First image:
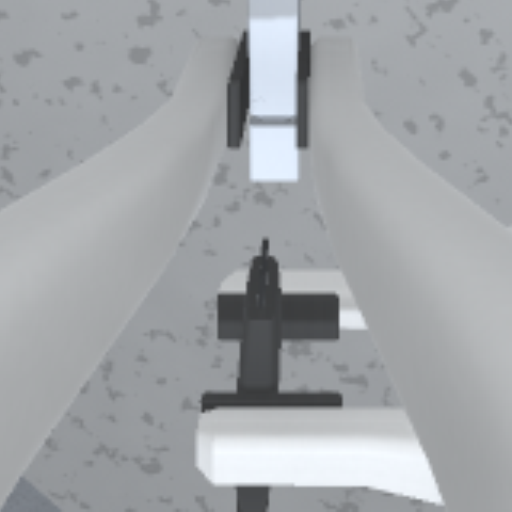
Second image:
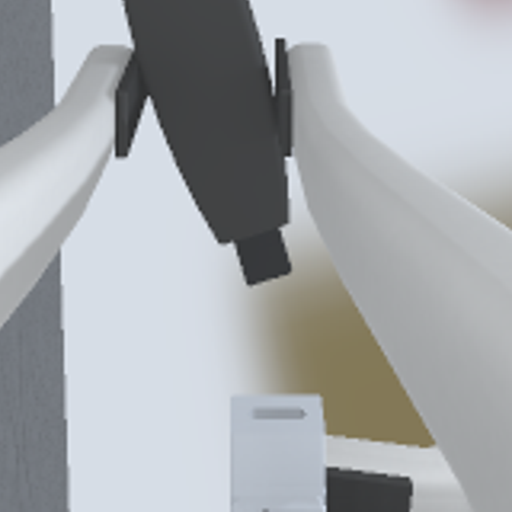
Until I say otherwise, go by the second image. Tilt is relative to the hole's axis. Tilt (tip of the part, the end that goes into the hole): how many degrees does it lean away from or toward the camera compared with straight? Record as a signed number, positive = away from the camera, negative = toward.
-3.1°
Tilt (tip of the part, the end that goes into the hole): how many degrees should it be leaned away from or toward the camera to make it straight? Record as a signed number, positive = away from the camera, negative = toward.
3.1°
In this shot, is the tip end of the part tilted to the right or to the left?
It's tilted to the right.
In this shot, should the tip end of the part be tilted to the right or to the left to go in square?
It should be tilted to the left.
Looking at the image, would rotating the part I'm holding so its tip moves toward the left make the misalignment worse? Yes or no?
No
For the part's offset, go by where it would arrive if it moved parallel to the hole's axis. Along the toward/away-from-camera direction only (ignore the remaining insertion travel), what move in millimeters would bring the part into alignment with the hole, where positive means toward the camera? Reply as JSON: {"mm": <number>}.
{"mm": 1.5}
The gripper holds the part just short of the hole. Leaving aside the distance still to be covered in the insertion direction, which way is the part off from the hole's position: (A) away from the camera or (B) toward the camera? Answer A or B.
A
